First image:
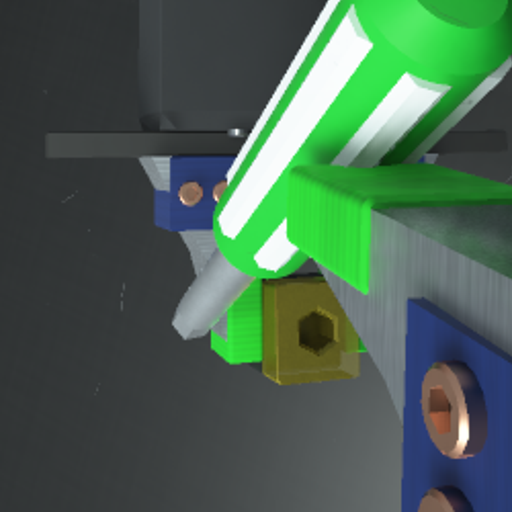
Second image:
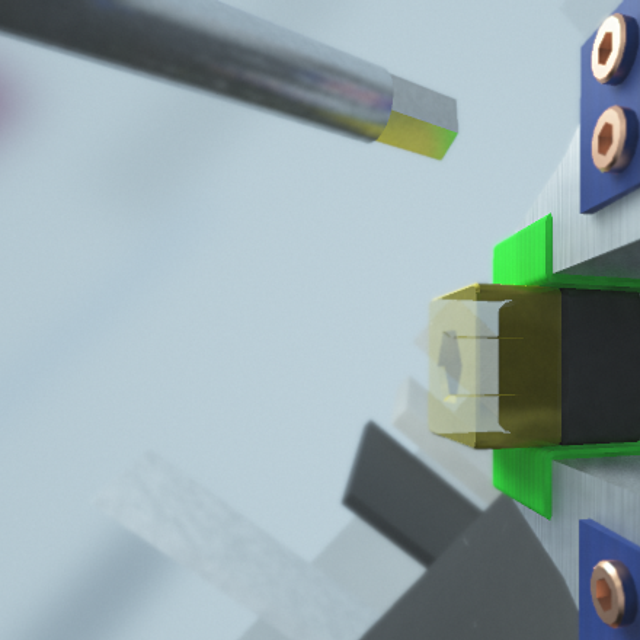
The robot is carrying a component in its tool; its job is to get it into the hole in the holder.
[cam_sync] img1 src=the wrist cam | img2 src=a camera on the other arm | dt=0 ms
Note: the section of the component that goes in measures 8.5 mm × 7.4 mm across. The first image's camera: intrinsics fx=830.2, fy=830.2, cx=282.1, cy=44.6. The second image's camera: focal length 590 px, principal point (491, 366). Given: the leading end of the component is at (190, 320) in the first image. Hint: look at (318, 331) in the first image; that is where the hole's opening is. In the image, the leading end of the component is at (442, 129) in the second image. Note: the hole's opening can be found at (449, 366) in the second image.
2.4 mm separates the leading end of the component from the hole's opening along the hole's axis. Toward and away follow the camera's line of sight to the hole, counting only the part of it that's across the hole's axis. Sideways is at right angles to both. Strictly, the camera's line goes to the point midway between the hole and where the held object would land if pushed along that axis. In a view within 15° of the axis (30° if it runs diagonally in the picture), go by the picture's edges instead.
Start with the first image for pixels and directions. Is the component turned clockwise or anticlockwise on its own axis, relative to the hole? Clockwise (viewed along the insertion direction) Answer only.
Clockwise

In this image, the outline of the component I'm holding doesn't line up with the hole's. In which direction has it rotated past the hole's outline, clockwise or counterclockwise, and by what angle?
Clockwise, 24°.

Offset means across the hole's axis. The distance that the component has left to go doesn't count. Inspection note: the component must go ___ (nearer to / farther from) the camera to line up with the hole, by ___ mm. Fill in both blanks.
Farther from, 29 mm

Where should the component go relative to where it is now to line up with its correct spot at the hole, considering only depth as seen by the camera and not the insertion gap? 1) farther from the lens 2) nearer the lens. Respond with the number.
1

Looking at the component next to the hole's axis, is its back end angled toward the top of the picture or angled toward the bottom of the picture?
Up

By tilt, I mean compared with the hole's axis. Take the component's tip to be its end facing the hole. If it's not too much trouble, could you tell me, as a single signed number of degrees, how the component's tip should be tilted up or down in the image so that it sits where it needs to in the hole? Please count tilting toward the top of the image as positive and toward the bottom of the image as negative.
+18°
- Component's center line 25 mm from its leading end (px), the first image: (216, 288)
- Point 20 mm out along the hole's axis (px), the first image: (353, 344)
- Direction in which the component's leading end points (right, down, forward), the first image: [-0.28, 0.52, 0.81]
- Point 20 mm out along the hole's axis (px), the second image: (293, 366)
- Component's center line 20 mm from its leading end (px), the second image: (288, 76)
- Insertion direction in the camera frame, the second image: [0.93, 0.00, 0.37]
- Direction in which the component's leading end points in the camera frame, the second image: [0.74, 0.01, 0.67]
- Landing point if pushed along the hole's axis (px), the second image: (460, 132)
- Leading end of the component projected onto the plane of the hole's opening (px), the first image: (188, 319)

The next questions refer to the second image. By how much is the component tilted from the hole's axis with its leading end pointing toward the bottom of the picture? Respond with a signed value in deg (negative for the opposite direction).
4
